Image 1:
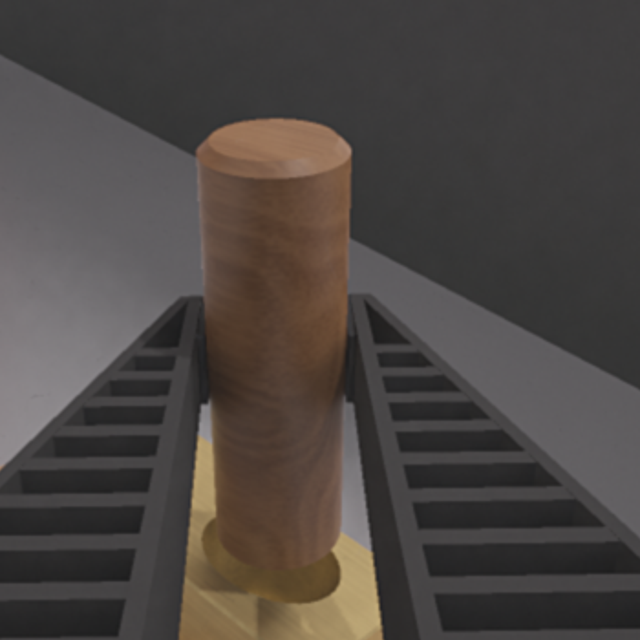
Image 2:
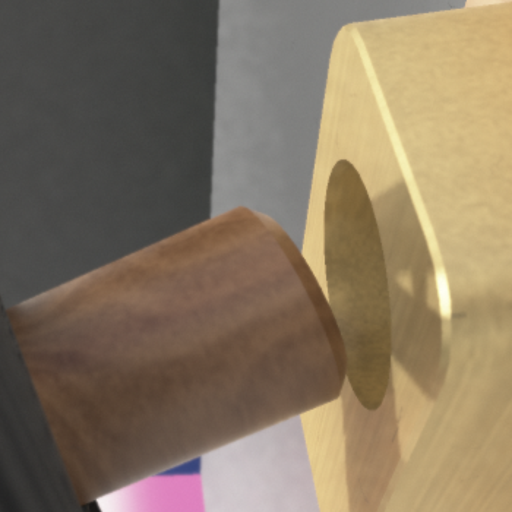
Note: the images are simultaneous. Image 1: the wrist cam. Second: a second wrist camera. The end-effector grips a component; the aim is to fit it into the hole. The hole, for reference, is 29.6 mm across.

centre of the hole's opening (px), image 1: (271, 553)
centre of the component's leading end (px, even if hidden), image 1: (279, 531)
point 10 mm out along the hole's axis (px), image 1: (285, 512)
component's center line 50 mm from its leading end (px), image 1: (276, 312)
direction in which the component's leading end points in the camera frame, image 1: [0.01, 0.90, 0.44]
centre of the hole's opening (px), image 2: (352, 283)
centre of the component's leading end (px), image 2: (299, 294)
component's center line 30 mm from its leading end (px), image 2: (67, 394)
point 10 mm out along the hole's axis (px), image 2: (264, 290)
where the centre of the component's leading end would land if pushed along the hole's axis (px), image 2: (356, 290)
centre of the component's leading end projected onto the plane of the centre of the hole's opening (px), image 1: (270, 557)
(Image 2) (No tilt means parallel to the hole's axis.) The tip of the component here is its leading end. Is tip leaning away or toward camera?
away
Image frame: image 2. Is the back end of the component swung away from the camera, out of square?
No
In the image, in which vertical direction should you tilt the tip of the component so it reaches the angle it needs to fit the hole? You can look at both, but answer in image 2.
Down
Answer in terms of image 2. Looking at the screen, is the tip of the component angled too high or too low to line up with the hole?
Too high
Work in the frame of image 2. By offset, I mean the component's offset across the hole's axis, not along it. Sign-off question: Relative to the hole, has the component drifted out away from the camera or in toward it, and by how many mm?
In toward the camera, 1.2 mm
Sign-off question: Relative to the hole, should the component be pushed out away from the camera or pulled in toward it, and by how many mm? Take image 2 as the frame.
Out away from the camera, 1.2 mm
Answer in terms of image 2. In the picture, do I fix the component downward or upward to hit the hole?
Fix it upward in the picture.
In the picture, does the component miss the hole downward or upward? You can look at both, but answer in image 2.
It misses downward in the picture.
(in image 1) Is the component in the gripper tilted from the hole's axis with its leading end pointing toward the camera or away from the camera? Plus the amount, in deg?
away, 13 deg
